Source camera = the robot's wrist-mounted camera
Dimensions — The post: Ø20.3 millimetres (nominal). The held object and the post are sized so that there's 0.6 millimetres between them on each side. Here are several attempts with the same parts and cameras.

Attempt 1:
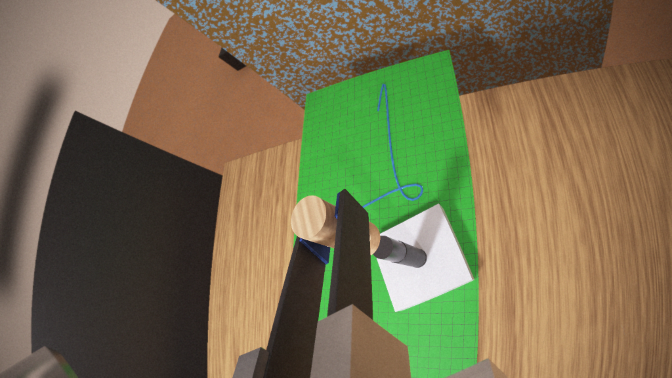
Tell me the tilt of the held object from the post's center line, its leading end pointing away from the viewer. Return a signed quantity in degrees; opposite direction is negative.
-1.9
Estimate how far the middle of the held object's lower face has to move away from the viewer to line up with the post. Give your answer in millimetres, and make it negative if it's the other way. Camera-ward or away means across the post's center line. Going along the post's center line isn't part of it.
11.5
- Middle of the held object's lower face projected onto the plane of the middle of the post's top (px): (394, 249)
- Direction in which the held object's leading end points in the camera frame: [0.54, 0.33, 0.78]

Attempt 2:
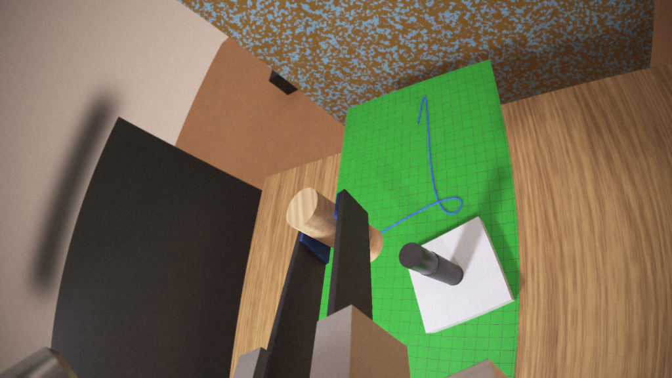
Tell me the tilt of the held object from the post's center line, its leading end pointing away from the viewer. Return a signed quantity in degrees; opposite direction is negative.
-2.7
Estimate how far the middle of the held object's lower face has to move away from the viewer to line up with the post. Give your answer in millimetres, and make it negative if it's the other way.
-4.8
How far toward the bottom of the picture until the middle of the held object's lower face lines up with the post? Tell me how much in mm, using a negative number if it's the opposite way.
-6.4
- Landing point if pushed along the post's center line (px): (401, 260)
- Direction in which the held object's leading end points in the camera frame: [0.63, 0.45, 0.63]

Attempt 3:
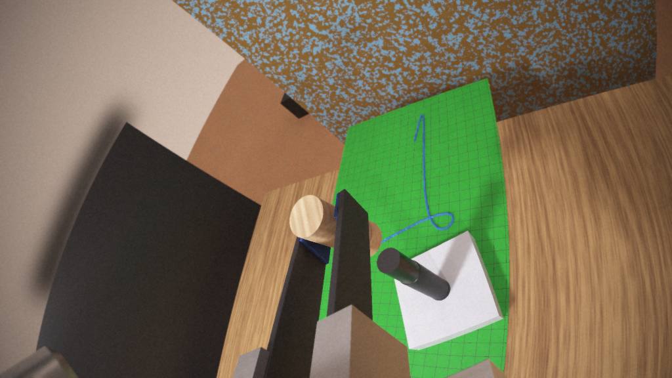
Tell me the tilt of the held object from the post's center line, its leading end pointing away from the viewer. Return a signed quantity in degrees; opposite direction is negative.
9.7
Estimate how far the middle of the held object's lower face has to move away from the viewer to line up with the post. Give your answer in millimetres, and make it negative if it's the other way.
0.4
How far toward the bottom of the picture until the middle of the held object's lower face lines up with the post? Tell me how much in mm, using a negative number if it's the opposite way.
4.2
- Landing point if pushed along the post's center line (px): (391, 255)
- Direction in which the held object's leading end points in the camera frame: [0.58, 0.33, 0.75]

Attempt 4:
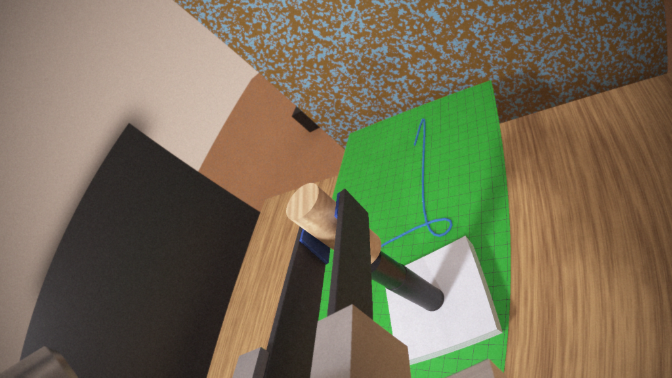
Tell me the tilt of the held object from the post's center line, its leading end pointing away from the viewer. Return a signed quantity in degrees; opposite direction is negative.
1.7
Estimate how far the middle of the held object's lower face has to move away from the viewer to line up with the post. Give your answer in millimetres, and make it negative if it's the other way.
1.6
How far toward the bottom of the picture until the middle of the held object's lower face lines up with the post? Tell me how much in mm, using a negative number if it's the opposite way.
4.3
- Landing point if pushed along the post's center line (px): (373, 255)
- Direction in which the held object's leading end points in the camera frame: [0.60, 0.55, 0.58]

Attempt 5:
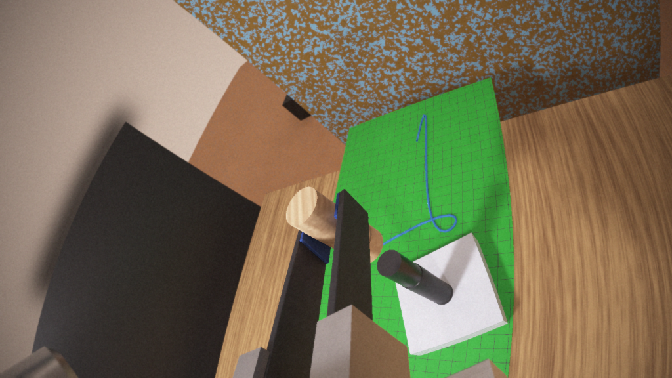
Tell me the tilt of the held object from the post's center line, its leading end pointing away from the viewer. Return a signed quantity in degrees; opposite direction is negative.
0.4
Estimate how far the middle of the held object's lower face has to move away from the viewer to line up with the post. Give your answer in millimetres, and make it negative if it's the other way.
-0.8
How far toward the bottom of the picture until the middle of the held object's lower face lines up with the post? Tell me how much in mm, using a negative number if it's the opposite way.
2.0
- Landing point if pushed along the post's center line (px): (389, 260)
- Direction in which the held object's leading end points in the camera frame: [0.63, 0.47, 0.61]

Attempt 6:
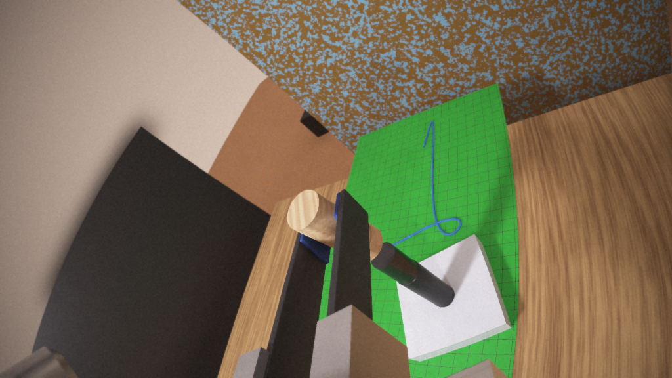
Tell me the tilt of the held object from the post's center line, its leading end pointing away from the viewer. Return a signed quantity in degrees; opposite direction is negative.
8.7
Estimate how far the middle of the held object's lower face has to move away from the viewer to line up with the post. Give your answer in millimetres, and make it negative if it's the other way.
0.4
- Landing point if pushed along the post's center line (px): (383, 255)
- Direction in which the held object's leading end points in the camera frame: [0.62, 0.42, 0.66]

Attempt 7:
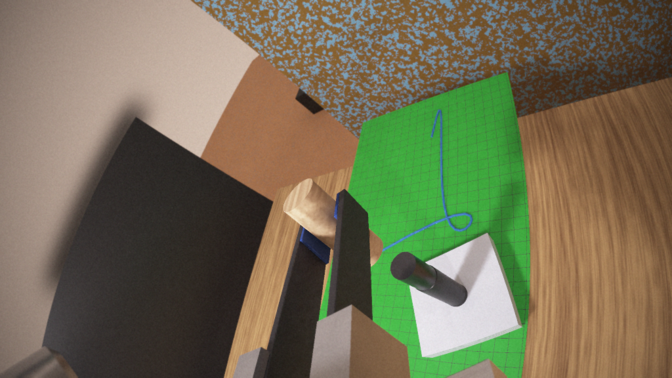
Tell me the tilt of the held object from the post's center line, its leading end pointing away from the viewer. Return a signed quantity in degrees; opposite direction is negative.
-10.1
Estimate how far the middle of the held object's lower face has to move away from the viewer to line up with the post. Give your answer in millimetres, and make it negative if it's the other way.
-5.9
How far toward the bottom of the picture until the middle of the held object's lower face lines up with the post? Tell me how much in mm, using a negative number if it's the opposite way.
-4.4
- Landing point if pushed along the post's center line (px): (393, 267)
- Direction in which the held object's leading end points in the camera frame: [0.67, 0.62, 0.42]

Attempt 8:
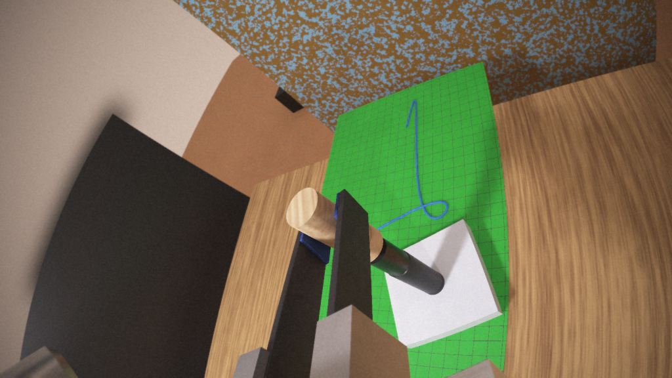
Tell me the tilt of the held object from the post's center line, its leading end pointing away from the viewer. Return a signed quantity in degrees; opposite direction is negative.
0.0
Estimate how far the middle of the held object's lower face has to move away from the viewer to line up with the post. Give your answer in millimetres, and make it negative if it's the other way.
0.0
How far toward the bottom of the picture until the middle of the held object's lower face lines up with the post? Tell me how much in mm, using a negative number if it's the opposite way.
0.0
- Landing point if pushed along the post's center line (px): (373, 249)
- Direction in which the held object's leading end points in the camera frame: [0.63, 0.45, 0.63]
